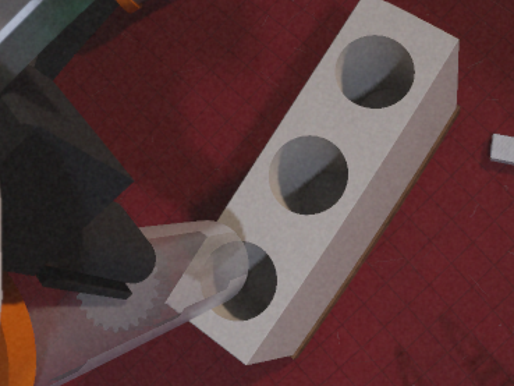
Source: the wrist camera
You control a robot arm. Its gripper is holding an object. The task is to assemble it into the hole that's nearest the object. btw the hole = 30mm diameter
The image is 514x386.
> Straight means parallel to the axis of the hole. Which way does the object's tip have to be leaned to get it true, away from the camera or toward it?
Toward
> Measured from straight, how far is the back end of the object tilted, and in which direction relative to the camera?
3°, toward the camera
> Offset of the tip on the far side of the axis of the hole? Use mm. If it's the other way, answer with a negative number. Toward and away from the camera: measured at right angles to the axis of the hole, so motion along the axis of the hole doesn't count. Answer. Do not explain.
4.3
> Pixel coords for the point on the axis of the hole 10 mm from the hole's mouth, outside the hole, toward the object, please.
(229,279)
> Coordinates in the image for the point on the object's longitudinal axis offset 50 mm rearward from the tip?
(145,281)
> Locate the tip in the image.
(208,262)
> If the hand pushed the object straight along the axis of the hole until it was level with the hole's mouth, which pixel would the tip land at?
(229,268)
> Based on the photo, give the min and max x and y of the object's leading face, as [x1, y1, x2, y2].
[173, 224, 245, 300]
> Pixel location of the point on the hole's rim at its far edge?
(201,272)
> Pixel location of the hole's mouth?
(238,280)
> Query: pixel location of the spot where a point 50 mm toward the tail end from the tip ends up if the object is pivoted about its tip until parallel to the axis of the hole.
(141,246)
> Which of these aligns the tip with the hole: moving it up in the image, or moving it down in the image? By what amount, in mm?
Down, 3.9 mm
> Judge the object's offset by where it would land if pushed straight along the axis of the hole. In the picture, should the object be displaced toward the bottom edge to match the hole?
Yes
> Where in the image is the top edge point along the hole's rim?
(246,241)
